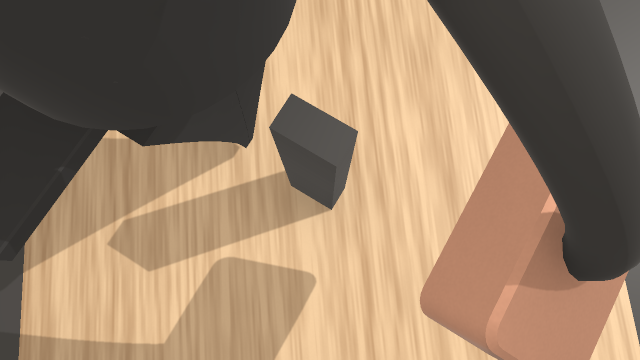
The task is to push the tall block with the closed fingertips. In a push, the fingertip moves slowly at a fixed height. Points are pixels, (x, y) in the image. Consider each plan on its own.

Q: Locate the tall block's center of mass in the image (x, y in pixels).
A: (316, 165)

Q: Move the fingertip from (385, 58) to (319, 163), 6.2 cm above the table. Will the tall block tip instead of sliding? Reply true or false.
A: true

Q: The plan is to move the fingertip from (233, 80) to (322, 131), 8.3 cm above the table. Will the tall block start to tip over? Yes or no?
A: Yes
